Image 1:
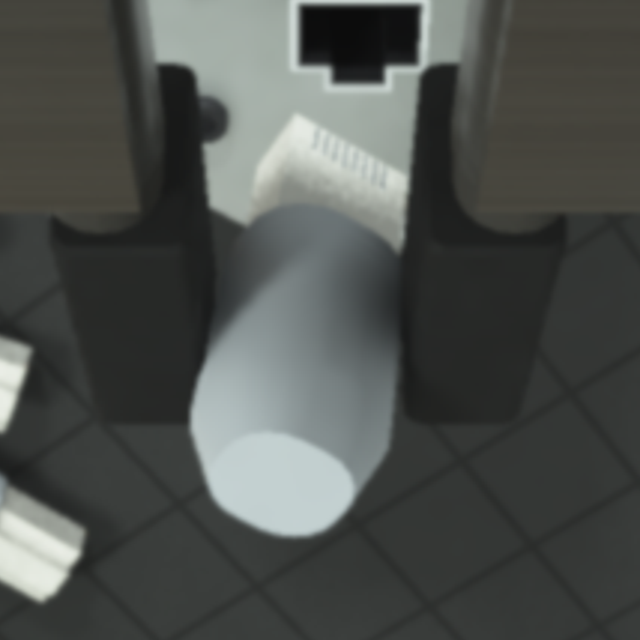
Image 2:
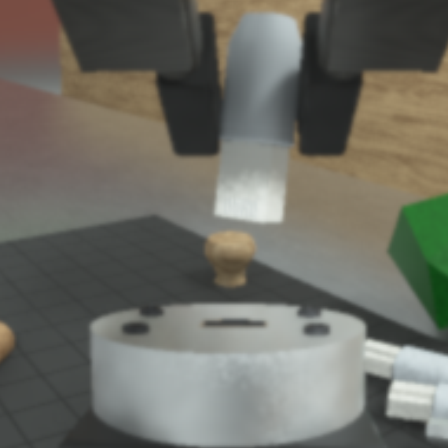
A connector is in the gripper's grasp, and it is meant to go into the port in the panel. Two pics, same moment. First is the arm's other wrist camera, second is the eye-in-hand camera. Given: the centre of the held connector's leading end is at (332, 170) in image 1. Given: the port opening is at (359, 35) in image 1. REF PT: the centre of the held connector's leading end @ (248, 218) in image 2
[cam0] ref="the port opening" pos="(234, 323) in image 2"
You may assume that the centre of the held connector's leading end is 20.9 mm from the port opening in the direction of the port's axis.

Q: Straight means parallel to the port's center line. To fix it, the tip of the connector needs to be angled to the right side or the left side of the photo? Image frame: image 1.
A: It needs to be angled to the left side.

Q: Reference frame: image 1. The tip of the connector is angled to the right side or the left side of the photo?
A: It is angled to the right side.

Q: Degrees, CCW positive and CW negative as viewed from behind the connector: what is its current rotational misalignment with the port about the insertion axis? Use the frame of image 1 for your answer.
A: -30.8°

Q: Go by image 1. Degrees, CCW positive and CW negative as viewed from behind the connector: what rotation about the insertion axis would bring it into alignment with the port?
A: 30.8°

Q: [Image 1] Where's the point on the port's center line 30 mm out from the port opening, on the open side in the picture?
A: (366, 228)

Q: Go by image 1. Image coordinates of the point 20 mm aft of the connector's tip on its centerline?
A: (309, 310)

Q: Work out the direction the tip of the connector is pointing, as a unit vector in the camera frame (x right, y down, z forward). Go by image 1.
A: [0.10, -0.68, 0.72]

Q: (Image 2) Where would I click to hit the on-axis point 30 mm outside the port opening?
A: (234, 173)

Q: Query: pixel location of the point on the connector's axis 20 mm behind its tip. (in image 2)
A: (258, 118)

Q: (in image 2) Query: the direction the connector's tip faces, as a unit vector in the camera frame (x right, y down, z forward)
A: [-0.10, 0.99, -0.01]

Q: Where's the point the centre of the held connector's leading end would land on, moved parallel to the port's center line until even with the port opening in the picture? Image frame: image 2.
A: (248, 323)

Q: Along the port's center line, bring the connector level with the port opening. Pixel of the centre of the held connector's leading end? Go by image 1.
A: (330, 40)
